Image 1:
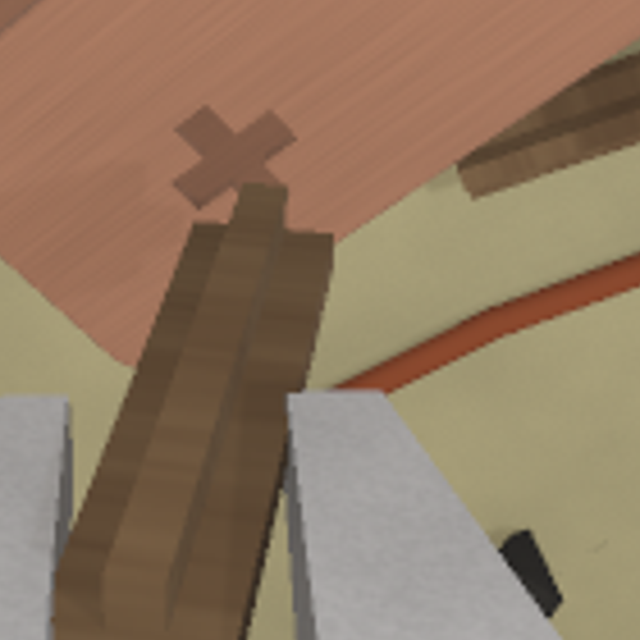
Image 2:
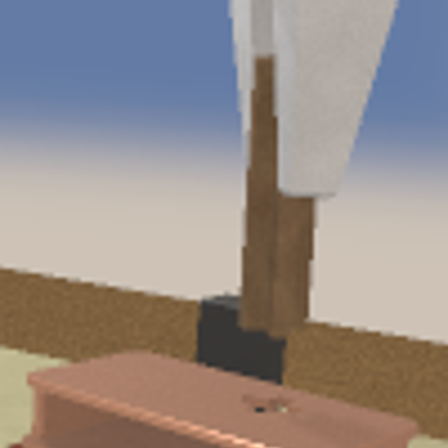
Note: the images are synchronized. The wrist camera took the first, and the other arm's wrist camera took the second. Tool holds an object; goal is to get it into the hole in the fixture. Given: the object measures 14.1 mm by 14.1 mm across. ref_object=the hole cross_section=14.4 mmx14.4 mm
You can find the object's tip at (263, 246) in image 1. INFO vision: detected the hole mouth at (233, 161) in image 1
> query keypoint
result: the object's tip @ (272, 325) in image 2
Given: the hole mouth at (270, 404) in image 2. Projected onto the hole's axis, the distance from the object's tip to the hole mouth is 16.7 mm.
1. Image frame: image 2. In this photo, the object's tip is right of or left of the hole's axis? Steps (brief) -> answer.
Tip at (272, 325), hole at (270, 404)
Gap along the axis ≈ 16.7 mm
Pushed straight in, it lands at (266, 400)
Its miss has a component of 4.8 px left
Scale that way ≈ 4.66 px/mm
Offset = 4.8 / 4.66 = 1.0 mm
Final answer: left
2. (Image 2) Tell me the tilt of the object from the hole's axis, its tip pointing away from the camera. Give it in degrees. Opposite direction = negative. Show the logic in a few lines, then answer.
If it were straight, the object would be seen about 78° from end-on
It's seen about 69° from end-on
Its back end leans 78 - 69 = 9° towards the camera, so its tip points away from the camera
Final answer: 9
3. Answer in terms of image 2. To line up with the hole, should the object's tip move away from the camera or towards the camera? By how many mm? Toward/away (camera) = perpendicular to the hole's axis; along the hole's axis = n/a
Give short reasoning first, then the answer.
Image 2: tip at (272, 325), hole at (270, 404)
Image 1: tip at (263, 246), hole at (233, 161)
Let g be the gap along the axis, d the offset away from image 2's camera, and s the offset to the right in image 2
s ≈ -1.0 mm
In image 2 it looks 17.0 mm out along the axis: 0.97 g + 0.26 d = 17.0
In image 1 it looks 3.4 mm across the axis (right is positive): 0.97 d - 0.24 s = 3.4
Solving: g = 16.7 mm, d = 3.3 mm
Final answer: towards, 3.3 mm
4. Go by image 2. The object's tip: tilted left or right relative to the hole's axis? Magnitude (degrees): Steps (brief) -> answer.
Tip at (272, 325)
20 mm back along its center line: (278, 237)
If it were straight, that would be at (280, 234)
The difference has a component of 1.6 px left
At about 4.76 px/mm, that's 1.6 / 4.76 = 0.3 mm
Its back end leans asin(0.3 / 20) = 1° that way, so its tip points right
Final answer: right, 1°
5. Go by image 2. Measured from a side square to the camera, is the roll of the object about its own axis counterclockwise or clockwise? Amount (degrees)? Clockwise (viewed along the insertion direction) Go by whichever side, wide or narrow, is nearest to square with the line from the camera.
Unclear from this view: probably between 12° clockwise and 20° counterclockwise. A closer look or another angle would help.
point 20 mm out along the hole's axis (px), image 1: (228, 265)
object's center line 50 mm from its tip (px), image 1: (158, 581)
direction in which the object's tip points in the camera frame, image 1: [0.20, -0.51, 0.84]
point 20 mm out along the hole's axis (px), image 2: (278, 313)
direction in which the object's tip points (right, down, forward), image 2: [-0.02, 0.95, 0.32]
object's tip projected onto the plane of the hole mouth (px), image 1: (264, 161)
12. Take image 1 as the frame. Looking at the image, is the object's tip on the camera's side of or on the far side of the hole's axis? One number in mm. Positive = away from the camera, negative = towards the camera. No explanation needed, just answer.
-0.2
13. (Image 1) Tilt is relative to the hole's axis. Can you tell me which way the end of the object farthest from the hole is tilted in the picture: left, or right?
Left
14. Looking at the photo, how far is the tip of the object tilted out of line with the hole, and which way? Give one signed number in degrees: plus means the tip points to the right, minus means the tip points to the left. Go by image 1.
8°
